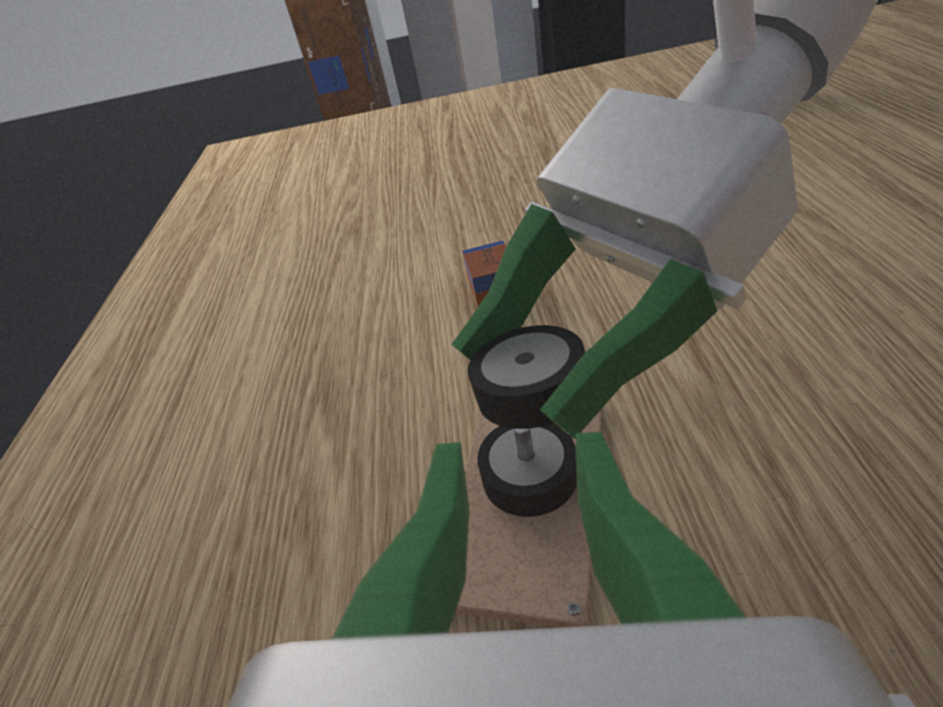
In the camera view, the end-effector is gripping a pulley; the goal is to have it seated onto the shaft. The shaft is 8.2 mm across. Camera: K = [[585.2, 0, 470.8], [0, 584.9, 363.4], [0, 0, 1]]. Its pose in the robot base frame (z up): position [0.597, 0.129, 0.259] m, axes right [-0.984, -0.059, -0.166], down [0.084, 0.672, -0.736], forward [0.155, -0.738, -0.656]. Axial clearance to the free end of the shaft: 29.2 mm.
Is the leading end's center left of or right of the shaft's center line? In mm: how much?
Right, 7.8 mm

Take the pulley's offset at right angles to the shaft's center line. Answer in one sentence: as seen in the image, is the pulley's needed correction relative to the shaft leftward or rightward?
Its needed correction is leftward.

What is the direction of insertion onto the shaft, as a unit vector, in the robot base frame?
[0.00, 0.00, -1.00]

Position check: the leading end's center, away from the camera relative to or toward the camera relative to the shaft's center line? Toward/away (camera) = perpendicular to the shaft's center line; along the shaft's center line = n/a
Toward

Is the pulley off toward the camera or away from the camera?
toward the camera

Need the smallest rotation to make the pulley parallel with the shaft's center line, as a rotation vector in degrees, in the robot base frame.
[-7, -6, 0]

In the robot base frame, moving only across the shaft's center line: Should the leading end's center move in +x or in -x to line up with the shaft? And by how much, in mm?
+x, 8.5 mm

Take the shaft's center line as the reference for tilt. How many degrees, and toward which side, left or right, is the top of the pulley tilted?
6 degrees, left

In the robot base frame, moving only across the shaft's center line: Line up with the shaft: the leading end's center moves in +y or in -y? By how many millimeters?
-y, 6.1 mm

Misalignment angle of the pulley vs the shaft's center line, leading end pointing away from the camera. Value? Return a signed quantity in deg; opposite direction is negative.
-7
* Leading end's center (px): (533, 391)
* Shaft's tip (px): (521, 426)
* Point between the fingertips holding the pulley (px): (509, 389)
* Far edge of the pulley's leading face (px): (528, 359)
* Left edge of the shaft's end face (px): (514, 427)
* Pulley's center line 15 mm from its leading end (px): (526, 364)
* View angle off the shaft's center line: 42 degrees
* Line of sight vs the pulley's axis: 53 degrees
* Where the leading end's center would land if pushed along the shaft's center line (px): (539, 434)
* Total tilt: 9 degrees
